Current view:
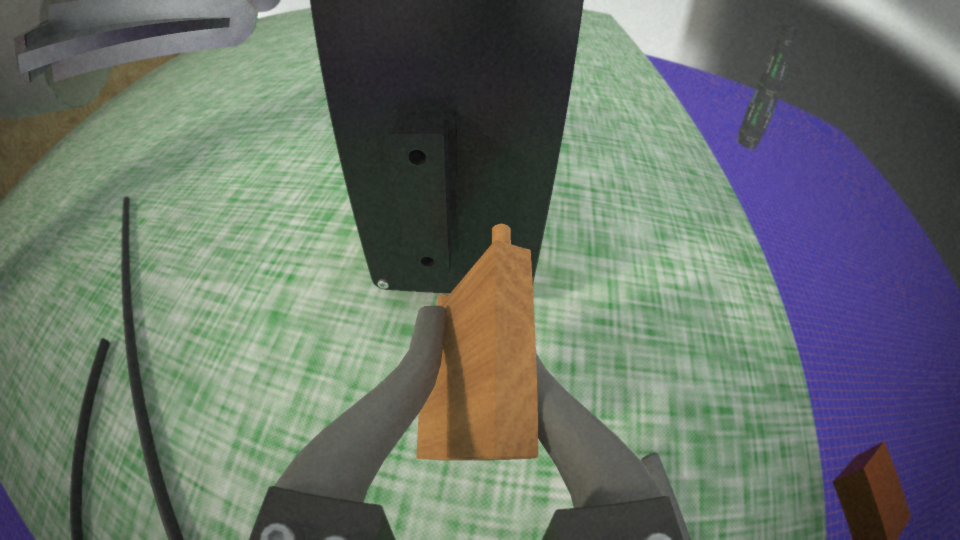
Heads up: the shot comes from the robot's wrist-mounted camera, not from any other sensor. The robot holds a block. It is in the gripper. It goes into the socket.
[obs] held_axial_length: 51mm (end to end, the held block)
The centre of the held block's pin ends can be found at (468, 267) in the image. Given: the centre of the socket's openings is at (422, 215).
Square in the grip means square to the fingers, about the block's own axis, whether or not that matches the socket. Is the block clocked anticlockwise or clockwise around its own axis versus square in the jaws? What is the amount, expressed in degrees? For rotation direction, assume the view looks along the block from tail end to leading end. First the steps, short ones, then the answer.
Across its leading end, its midline runs from (461, 265) to (475, 268)
Square in the fingers, that would run from (461, 267) to (475, 267)
So it's rolled about 22° clockwise
Final answer: clockwise, 22°

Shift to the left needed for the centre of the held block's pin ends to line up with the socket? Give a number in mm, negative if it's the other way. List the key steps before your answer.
Leading end at (468, 267), socket at (422, 215)
Gap along the axis ≈ 14.8 mm
Pushed straight in, it lands at (471, 230)
Its miss has a component of 50.6 px to the right
Scale that way ≈ 3.34 px/mm
Offset = 50.6 / 3.34 = 15.1 mm
Final answer: 15.1

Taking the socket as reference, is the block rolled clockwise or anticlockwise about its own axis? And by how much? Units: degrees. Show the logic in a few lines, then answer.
Across its leading end, its midline runs from (461, 265) to (475, 268)
Matched to the socket, that would run from (461, 267) to (475, 267)
So it's rolled about 22° clockwise
Final answer: clockwise, 22°

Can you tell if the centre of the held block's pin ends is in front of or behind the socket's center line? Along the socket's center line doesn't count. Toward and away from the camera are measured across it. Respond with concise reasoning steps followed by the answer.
Leading end at (468, 267), socket at (422, 215)
Gap along the axis ≈ 14.8 mm
Pushed straight in, it lands at (471, 230)
Its miss has a component of 7.4 px away from the viewer
Scale that way ≈ 2.47 px/mm
Offset = 7.4 / 2.47 = 3.0 mm
Final answer: behind

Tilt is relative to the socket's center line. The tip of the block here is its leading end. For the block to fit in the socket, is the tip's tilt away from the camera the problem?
No

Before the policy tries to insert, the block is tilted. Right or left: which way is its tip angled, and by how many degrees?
Left, 4 degrees

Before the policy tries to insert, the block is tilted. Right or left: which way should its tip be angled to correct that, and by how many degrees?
Right, 4 degrees
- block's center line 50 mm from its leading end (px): (462, 456)
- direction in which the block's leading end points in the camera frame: [0.02, -0.88, 0.48]
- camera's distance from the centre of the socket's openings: 11.2 cm
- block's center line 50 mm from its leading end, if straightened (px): (453, 450)
